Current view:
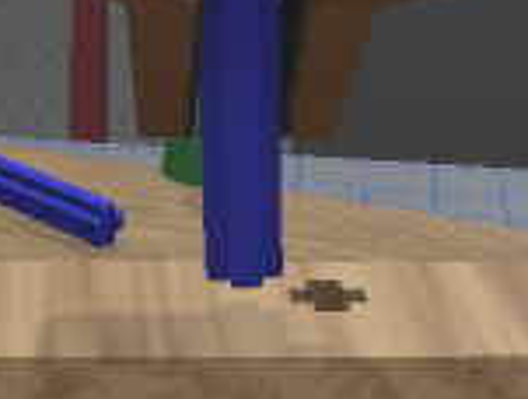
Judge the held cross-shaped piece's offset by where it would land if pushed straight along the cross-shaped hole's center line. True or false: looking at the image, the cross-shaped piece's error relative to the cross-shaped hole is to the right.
False
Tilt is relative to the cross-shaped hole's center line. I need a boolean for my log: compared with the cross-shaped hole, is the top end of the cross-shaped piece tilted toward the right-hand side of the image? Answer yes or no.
no
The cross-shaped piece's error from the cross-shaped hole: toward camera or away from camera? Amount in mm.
Toward camera, 5 mm.
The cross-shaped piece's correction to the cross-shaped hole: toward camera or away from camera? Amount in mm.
Away from camera, 5 mm.
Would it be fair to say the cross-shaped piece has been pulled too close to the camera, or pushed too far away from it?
pulled
